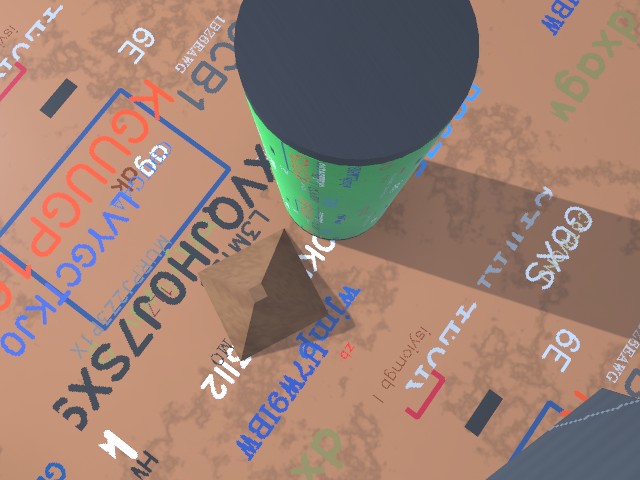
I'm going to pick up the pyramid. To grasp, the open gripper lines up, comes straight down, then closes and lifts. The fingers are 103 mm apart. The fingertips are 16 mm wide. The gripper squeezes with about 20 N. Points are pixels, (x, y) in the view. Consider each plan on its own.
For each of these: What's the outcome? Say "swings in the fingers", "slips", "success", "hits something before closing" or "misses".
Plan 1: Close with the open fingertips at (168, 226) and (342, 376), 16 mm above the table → slips
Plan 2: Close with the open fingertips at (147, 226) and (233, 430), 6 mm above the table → misses
